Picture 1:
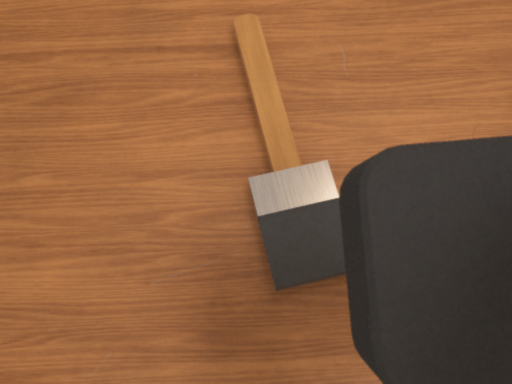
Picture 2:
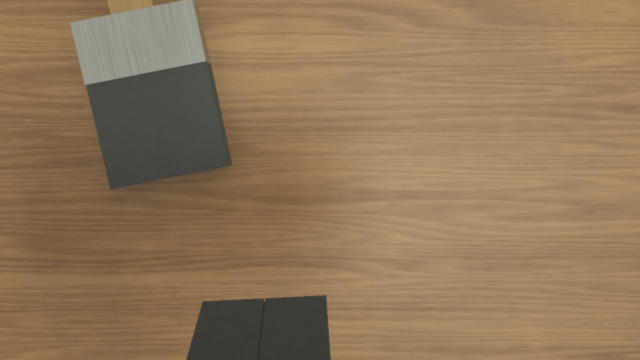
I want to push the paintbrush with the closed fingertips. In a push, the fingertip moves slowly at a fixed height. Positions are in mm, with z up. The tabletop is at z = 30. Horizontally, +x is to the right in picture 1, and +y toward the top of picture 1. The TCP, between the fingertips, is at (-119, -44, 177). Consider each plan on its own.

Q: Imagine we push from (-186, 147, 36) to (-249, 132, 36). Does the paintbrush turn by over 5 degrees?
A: Yes.

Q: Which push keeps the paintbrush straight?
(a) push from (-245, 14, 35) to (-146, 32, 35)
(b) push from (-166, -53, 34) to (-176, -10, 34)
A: (b)

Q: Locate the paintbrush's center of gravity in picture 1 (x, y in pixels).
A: (286, 168)

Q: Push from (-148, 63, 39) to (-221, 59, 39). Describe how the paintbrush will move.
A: It slides, and turns counterclockwise by about 30° (seen from above).

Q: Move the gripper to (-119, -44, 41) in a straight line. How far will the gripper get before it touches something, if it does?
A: All the way

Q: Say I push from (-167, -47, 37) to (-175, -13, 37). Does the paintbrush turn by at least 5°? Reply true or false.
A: false
